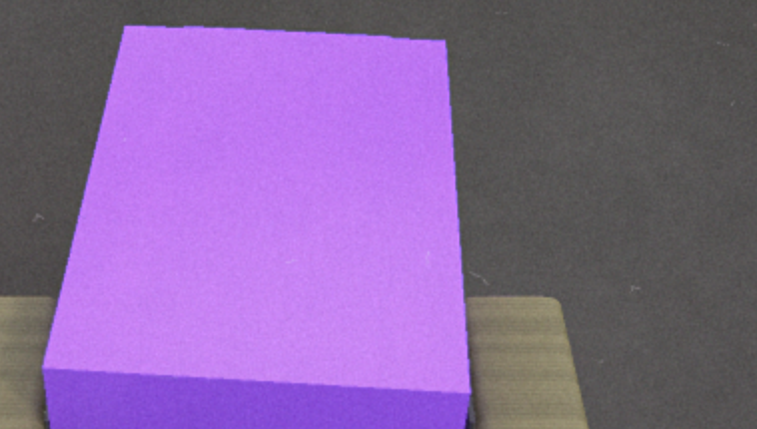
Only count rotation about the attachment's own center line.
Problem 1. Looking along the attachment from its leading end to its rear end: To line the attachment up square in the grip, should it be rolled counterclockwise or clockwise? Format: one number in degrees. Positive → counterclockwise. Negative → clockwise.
-0.8
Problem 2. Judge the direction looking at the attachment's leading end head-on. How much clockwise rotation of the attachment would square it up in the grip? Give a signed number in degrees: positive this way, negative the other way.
+0.8
